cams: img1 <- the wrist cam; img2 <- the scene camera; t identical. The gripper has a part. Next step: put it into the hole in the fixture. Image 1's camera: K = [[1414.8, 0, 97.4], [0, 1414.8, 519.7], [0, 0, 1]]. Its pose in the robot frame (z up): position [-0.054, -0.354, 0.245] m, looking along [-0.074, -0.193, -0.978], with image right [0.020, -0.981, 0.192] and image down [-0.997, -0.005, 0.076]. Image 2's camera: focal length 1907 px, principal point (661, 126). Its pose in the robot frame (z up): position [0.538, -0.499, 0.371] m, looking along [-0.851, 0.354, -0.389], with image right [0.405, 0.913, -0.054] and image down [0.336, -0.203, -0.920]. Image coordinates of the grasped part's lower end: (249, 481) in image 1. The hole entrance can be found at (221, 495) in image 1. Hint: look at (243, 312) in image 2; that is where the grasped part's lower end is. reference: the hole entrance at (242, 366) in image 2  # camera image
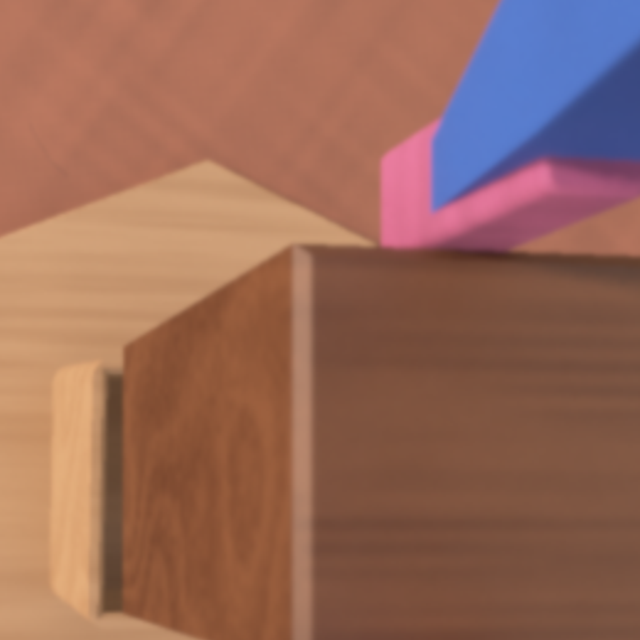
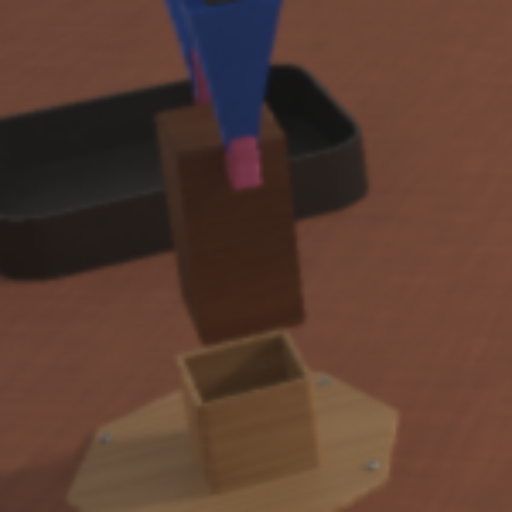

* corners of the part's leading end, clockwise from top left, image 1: (129, 357), (365, 362), (365, 602), (129, 604)
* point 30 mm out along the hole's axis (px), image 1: (285, 509)
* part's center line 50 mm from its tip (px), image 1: (391, 468)
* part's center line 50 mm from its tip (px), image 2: (227, 185)
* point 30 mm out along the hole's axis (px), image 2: (230, 291)
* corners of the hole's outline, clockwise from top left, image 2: (182, 356), (280, 332), (304, 376), (202, 402)
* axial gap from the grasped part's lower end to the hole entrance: 22.5 mm
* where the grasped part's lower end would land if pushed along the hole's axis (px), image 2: (252, 368)
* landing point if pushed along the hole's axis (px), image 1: (205, 474)
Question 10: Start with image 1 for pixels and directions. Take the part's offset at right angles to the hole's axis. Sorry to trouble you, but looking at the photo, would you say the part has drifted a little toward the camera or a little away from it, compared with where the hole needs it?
toward
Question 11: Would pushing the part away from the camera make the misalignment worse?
No
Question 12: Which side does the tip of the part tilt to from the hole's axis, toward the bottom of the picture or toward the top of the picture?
down
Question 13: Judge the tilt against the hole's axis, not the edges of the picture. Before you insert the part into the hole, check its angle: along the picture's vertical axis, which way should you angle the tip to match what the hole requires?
Up
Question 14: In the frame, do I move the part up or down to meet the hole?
down
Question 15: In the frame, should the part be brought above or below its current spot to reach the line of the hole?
Below
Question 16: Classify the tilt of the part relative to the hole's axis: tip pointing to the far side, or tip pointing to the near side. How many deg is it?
far side, 1°
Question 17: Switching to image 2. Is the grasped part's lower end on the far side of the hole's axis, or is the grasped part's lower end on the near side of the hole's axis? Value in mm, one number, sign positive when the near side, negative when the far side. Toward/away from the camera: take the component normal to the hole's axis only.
2.8
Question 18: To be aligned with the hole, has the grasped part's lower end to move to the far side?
yes
